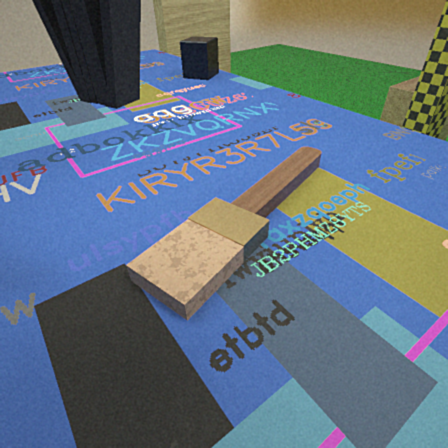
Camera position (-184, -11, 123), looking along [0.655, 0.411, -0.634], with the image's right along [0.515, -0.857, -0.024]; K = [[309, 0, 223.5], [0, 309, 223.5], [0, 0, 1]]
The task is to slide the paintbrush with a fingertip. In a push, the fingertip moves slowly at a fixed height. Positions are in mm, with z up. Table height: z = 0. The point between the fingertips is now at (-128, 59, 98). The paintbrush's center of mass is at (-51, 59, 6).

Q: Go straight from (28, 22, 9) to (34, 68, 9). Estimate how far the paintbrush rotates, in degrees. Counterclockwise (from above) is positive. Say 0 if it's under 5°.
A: 17
